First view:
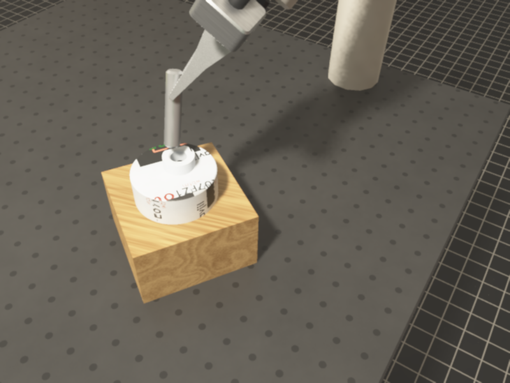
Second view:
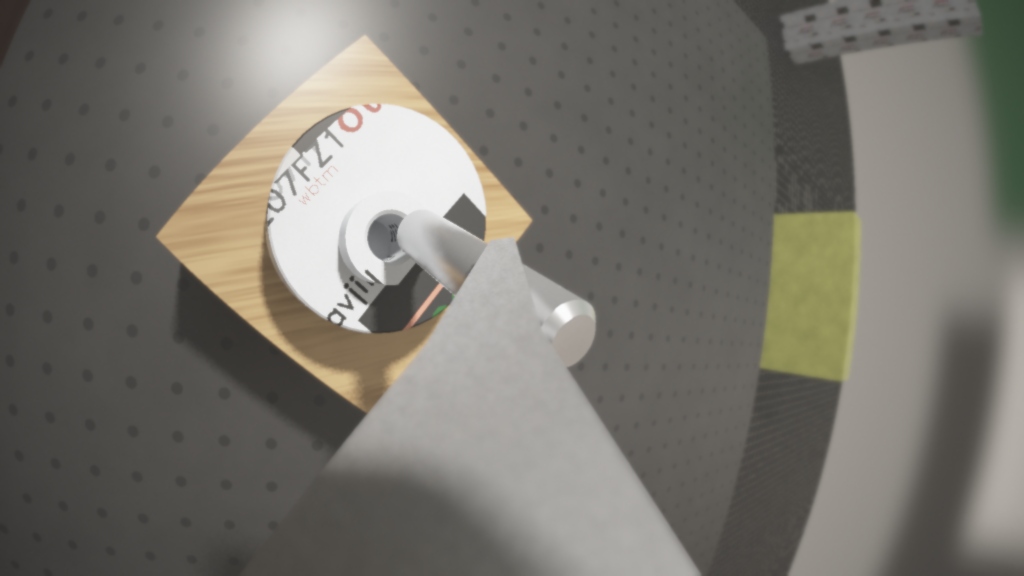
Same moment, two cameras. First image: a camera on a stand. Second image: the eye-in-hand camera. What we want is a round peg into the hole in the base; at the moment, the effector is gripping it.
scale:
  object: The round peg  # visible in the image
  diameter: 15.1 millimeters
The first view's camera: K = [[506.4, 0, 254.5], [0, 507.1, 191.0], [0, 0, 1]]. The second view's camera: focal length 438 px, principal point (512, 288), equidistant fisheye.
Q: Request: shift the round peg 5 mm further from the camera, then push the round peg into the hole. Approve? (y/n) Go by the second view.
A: No. That move goes the wrong way. Tilt the round peg's back end 19.9° toward the top of the picture, pivoting on its tip. Move the round peg 5 mm nearer to the camera. Then push it straight in.
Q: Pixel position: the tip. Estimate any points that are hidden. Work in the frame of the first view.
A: (172, 146)
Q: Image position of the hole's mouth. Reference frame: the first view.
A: (178, 155)
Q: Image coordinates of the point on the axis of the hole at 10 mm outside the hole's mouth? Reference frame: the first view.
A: (177, 147)
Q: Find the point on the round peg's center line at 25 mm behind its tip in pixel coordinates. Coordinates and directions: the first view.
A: (172, 120)
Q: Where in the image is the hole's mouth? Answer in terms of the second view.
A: (391, 237)
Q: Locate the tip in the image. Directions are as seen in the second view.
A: (417, 231)
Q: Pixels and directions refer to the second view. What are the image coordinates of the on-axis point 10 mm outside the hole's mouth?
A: (401, 235)
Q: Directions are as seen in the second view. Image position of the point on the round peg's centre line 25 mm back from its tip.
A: (455, 258)
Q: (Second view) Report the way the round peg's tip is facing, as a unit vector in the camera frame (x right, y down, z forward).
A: [-0.56, -0.38, 0.73]
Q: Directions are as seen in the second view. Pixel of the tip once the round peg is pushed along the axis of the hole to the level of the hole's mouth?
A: (405, 233)
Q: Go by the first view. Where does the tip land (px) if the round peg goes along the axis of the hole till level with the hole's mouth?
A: (173, 154)
